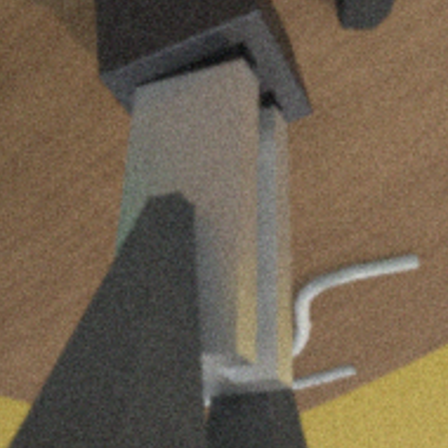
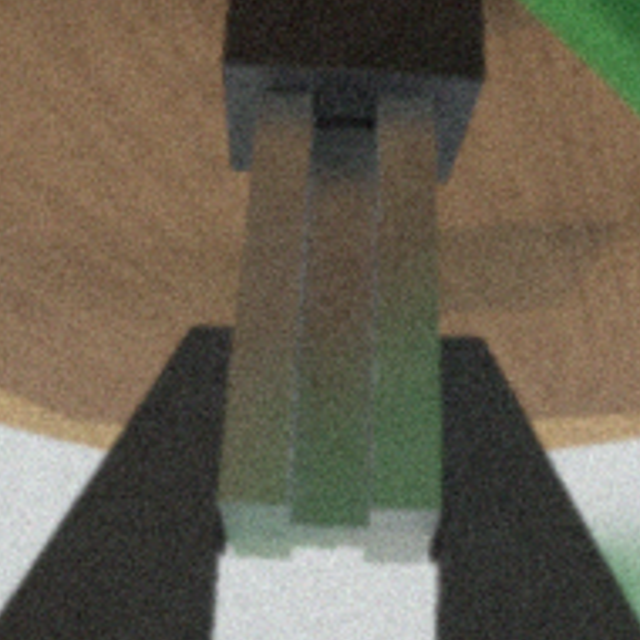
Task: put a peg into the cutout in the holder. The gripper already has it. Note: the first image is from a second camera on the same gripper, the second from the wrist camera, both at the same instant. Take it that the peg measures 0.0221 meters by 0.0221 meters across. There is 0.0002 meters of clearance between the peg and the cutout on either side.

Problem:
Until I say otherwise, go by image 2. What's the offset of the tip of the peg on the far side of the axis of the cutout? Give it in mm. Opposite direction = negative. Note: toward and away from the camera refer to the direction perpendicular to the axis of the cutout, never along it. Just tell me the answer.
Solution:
0
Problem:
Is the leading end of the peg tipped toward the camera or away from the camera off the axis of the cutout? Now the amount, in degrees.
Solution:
away, 12°
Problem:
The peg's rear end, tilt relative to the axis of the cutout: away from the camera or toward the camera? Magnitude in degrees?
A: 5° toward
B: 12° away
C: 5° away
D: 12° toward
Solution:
D
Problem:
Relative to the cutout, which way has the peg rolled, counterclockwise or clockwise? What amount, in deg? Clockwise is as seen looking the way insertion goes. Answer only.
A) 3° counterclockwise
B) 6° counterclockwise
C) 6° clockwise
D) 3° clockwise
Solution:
A
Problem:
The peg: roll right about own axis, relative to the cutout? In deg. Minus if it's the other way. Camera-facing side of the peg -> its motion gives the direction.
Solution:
-3
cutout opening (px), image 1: (212, 98)
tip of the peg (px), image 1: (213, 107)
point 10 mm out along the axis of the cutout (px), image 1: (219, 136)
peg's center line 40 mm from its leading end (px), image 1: (204, 300)
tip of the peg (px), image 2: (345, 147)
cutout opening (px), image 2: (346, 131)
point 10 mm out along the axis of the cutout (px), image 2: (343, 199)
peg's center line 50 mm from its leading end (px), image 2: (329, 507)
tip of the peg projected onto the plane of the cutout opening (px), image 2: (346, 131)
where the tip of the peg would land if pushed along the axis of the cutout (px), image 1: (211, 98)
